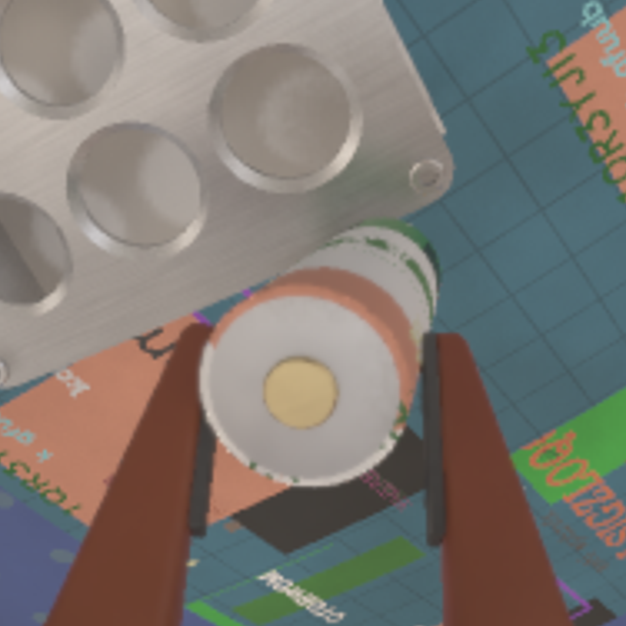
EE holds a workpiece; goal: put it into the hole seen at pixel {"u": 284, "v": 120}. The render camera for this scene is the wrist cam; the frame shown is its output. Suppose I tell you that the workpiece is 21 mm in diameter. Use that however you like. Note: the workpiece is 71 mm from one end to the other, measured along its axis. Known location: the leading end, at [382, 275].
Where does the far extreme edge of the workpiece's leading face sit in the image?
[380, 331]
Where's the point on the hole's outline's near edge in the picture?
[281, 55]
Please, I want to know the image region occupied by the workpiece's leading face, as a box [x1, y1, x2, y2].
[324, 217, 441, 331]
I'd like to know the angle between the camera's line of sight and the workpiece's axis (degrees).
11.3°
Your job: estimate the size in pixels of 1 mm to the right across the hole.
5.6
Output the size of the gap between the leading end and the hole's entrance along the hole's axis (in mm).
8.7 mm
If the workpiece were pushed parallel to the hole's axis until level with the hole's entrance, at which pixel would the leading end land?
[379, 254]
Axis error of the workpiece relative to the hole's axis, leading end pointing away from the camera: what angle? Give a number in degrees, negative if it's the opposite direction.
16.8
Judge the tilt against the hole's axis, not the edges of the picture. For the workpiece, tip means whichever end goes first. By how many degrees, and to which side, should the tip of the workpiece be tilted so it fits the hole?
9.8° to the left
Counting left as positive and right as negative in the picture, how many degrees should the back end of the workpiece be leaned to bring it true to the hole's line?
-9.8°
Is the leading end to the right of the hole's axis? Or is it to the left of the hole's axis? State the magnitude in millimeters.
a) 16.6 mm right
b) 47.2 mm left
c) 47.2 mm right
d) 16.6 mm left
a
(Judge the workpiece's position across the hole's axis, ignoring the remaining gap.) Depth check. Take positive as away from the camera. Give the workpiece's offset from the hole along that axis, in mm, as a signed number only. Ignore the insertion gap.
+26.8
